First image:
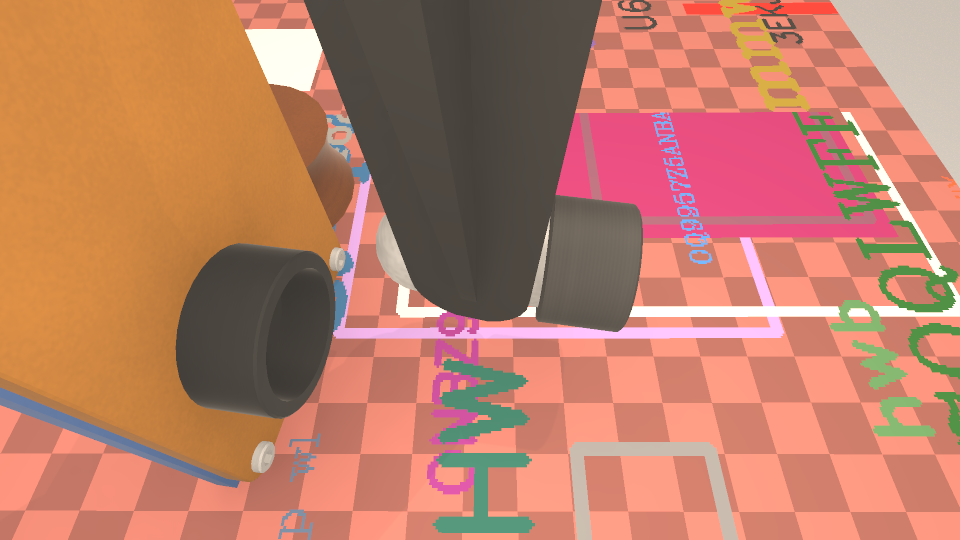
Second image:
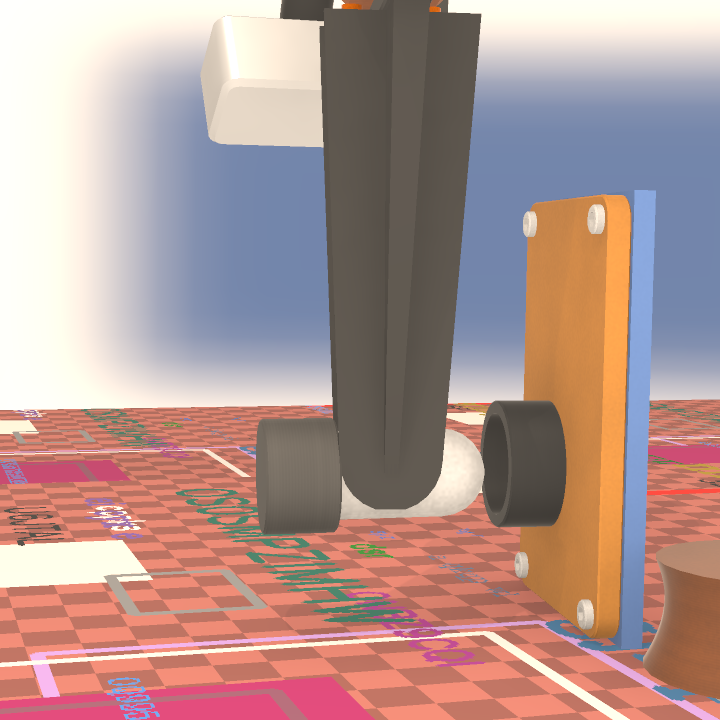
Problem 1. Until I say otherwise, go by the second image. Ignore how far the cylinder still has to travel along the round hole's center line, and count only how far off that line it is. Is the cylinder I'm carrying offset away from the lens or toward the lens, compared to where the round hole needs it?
It's offset toward the lens.
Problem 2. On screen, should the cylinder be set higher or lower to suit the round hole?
higher
